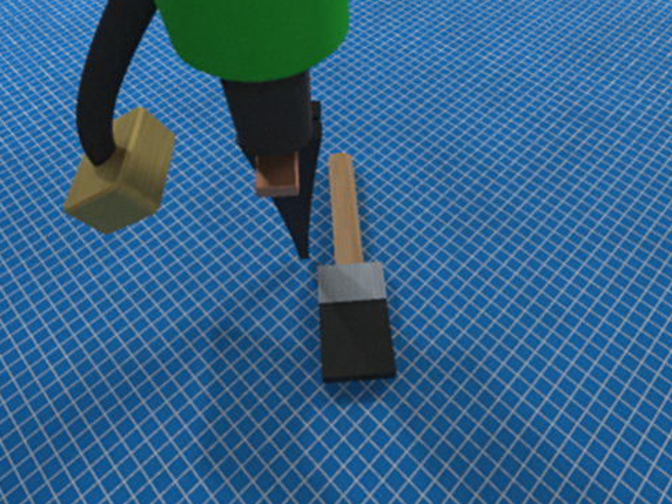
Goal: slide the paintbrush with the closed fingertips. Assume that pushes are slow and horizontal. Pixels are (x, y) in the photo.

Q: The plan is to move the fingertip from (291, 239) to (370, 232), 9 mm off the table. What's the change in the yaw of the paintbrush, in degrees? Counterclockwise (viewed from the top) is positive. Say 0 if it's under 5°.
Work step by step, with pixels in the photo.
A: In the photo, it goes mostly right.
The center of mass is at (349, 270).
The push's line passes above the center of mass.
Pushing right, above the center of mass, turns it clockwise.
Answer: -20
